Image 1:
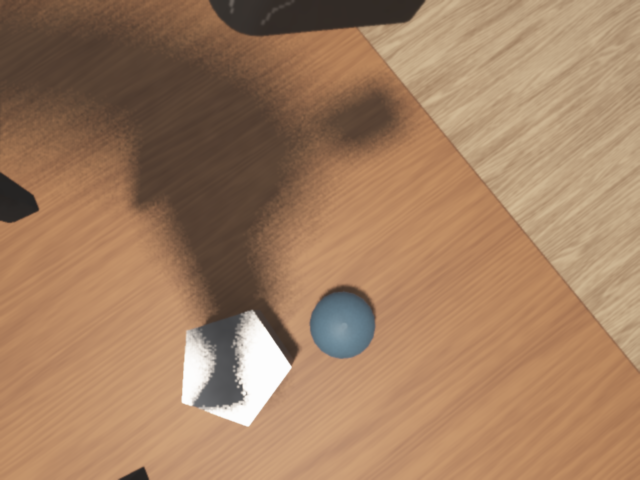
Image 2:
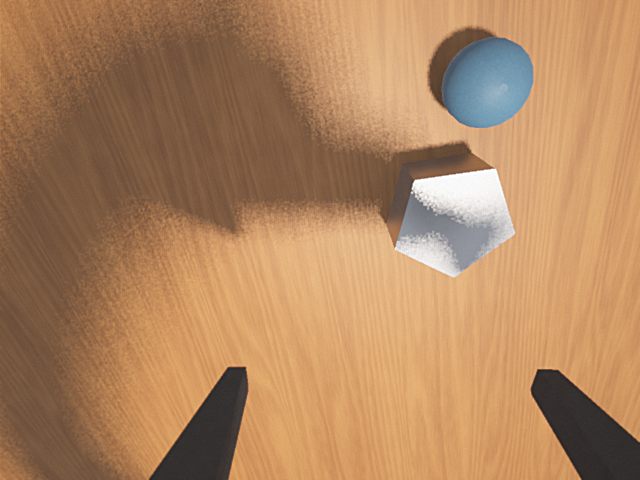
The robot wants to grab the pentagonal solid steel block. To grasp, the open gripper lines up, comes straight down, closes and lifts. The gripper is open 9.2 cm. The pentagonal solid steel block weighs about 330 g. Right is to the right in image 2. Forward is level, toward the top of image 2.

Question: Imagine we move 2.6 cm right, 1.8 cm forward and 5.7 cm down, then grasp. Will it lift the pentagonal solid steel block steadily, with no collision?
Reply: Yes

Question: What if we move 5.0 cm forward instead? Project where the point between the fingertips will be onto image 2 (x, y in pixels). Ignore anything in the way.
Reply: (406, 238)

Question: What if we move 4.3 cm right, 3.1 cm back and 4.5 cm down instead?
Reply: (462, 352)

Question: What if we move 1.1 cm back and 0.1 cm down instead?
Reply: (386, 398)
